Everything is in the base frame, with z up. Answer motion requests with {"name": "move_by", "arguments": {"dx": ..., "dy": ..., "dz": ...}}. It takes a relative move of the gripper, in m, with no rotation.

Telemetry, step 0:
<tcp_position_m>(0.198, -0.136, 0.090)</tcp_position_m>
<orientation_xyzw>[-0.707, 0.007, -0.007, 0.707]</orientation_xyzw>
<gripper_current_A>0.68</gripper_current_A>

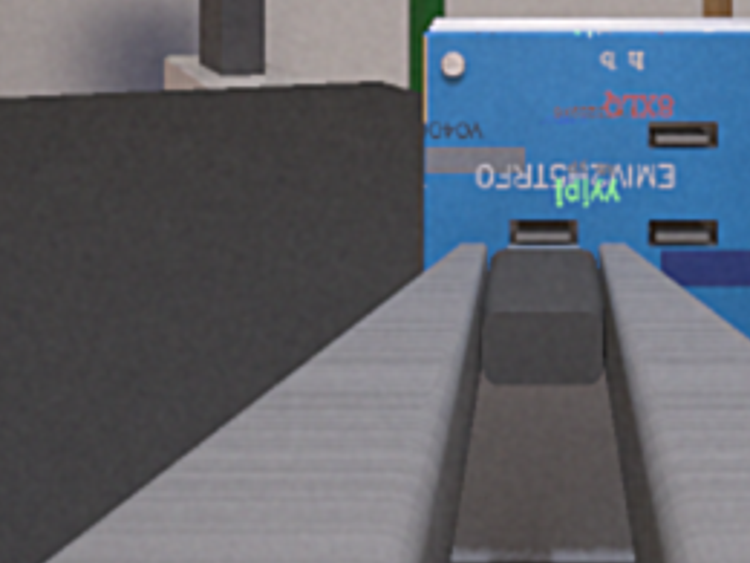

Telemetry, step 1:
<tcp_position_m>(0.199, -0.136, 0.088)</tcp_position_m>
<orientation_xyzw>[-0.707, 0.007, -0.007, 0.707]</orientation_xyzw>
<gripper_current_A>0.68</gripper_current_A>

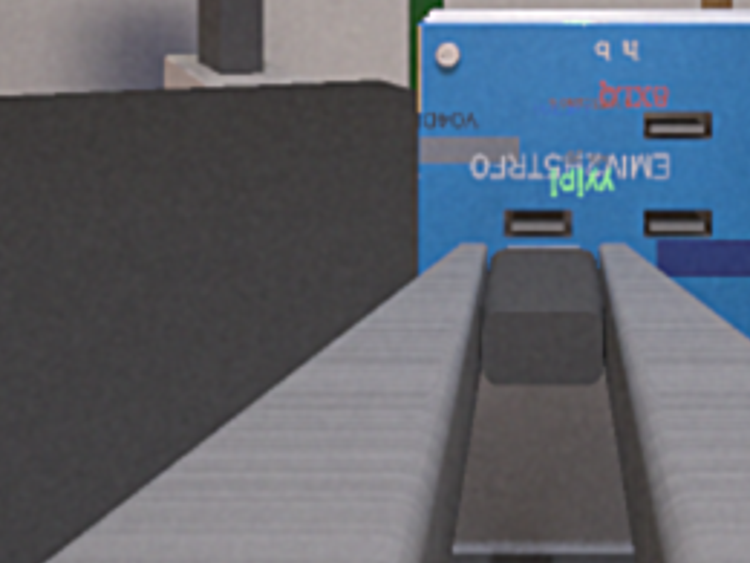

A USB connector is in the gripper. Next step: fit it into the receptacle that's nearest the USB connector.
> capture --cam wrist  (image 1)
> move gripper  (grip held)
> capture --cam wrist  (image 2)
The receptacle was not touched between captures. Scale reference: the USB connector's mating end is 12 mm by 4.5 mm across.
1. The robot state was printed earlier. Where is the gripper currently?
(0.199, -0.136, 0.088)
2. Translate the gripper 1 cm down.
{"name": "move_by", "arguments": {"dx": 0.000, "dy": 0.000, "dz": -0.010}}
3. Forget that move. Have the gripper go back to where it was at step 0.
{"name": "move_by", "arguments": {"dx": -0.001, "dy": 0.000, "dz": 0.002}}
